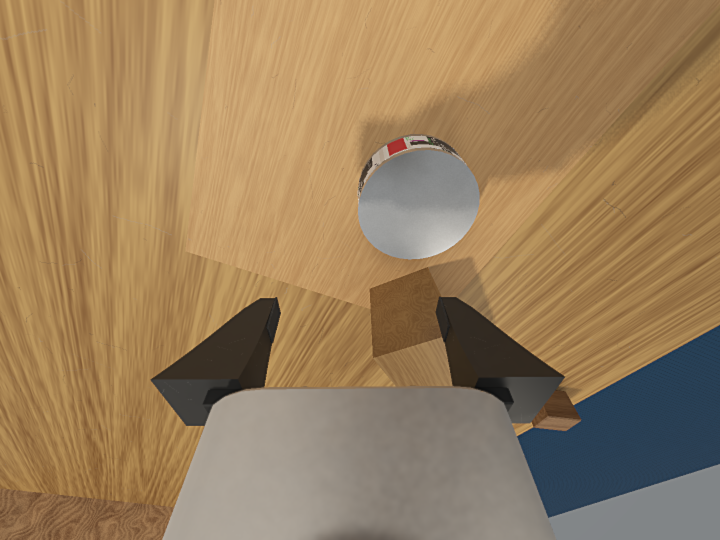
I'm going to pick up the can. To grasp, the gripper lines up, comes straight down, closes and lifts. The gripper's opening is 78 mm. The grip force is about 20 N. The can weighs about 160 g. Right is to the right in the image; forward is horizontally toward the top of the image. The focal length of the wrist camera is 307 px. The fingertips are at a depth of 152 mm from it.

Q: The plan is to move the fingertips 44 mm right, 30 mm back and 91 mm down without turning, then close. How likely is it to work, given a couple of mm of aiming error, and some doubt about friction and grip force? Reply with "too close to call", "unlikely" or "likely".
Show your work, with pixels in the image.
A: Open fingertips: [364, 248] and [463, 248]
Their height above the table: 32 mm
Way in: clear.
The fingers overlap it by 3 mm from their tips.
They meet a corner or a slope.
That's too steep for friction to hold.
Answer: unlikely
